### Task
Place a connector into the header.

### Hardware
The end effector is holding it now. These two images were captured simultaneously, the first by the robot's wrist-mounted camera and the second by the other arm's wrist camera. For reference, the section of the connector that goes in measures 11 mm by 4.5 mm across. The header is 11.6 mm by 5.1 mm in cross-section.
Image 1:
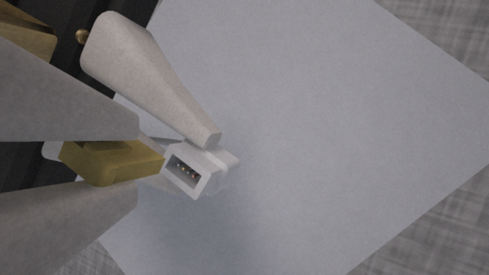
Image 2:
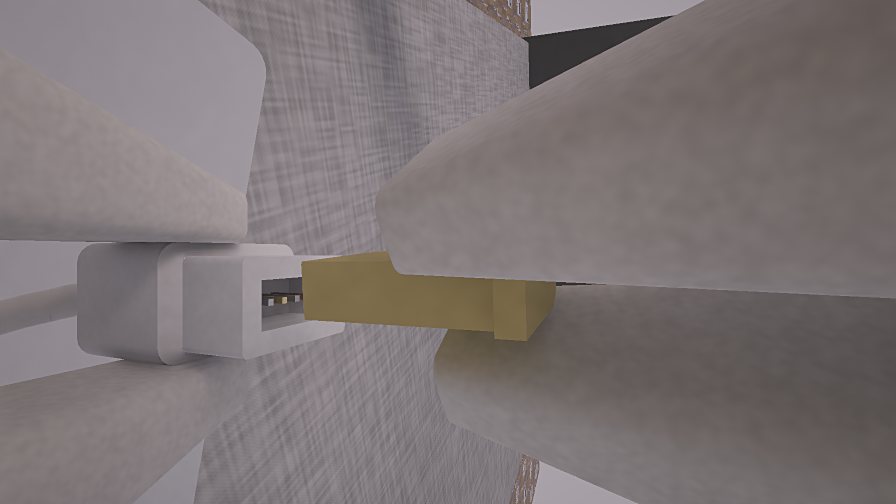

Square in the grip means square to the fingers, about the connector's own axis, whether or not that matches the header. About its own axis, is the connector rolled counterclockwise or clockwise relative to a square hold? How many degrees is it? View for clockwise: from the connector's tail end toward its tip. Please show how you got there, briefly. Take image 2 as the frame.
Across its tip, its midline runs from (341, 255) to (344, 306)
Square in the fingers, that would run from (334, 259) to (351, 301)
So it's rolled about 28° clockwise
Final answer: Clockwise, 28°
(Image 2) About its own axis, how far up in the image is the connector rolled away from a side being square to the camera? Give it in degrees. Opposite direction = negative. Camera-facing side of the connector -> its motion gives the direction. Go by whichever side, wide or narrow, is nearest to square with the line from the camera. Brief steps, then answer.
Across its tip, its midline runs from (341, 255) to (344, 306)
Square to the camera, that would run from (344, 255) to (342, 306)
So it's rolled about 8° down in the image
Final answer: -8
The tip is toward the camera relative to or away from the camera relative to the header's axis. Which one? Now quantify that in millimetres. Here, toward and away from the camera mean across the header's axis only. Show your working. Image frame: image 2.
Image 2: tip at (343, 281), header at (301, 299)
Image 1: tip at (147, 155), header at (182, 171)
Let g be the gap along the axis, d the offset away from image 2's camera, and s the offset downward in image 2
s ≈ -2.0 mm
In image 2 it looks 3.3 mm out along the axis: 0.76 g + 0.64 d + 0.02 s = 3.3
In image 1 it looks 7.4 mm out along the axis: 0.55 g - 0.45 d + 0.7 s = 7.4
Solving: g = 10.3 mm, d = -7.0 mm
Final answer: Toward, 7.0 mm
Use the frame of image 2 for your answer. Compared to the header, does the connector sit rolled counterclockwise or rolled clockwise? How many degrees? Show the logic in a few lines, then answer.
Across its tip, its midline runs from (341, 255) to (344, 306)
Matched to the header, that would run from (343, 255) to (343, 306)
So it's rolled about 4° counterclockwise
Final answer: Counterclockwise, 4°
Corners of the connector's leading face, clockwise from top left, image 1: (135, 137), (166, 158), (159, 173), (129, 151)
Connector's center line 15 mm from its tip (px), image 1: (94, 161)
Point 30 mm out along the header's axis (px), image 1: (89, 201)
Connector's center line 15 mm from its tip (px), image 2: (509, 284)
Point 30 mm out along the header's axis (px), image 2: (581, 314)
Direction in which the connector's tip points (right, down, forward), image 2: [-0.93, 0.01, 0.38]
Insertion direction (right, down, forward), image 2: [-0.93, 0.00, 0.37]
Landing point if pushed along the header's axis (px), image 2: (254, 278)
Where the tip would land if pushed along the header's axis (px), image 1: (170, 151)
